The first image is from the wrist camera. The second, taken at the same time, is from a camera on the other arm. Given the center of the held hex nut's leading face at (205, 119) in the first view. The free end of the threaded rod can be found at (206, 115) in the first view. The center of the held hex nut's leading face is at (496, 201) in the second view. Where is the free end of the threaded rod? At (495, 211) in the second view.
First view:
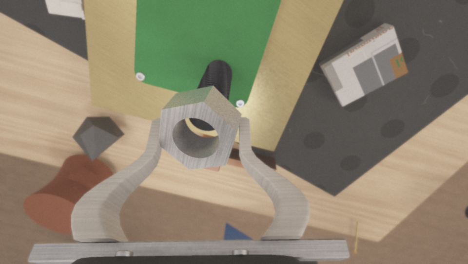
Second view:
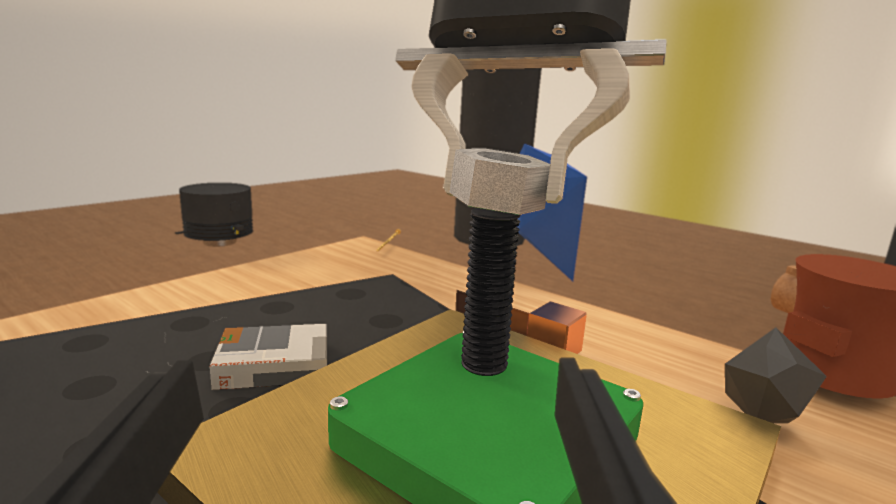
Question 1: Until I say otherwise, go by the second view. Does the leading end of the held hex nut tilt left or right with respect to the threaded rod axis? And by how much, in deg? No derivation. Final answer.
5° left

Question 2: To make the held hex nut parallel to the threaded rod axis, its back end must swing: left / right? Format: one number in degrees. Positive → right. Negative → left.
-5

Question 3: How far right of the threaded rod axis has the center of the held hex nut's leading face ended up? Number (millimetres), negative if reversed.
0.0

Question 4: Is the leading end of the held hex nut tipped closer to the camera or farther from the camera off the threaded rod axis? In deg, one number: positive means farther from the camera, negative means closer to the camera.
+1

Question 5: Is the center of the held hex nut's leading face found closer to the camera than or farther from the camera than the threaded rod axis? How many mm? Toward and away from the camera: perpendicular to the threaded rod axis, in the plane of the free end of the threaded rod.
0.2 mm farther
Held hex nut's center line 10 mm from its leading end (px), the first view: (199, 130)
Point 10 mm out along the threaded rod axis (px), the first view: (203, 125)
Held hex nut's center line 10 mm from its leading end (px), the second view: (500, 175)
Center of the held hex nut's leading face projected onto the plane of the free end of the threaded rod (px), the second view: (495, 211)
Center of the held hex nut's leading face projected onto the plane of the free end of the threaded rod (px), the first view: (206, 115)
